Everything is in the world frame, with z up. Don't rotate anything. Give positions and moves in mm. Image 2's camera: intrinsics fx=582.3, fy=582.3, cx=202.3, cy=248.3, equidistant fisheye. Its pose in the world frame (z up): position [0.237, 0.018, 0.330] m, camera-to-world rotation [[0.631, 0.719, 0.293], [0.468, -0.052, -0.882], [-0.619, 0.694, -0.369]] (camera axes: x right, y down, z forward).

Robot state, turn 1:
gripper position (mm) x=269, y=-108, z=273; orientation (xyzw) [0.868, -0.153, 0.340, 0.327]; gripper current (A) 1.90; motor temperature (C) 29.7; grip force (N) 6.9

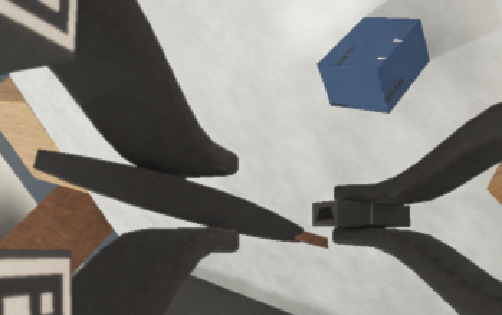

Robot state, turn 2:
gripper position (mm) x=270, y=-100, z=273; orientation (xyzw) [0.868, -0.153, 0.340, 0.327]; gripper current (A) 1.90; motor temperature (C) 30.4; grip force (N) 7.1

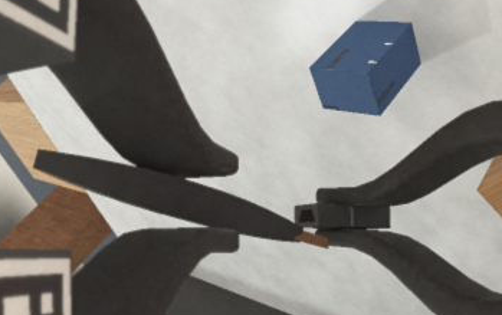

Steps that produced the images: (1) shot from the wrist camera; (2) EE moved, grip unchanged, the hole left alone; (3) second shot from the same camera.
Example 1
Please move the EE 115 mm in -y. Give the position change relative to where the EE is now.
x=0, y=-115, z=0
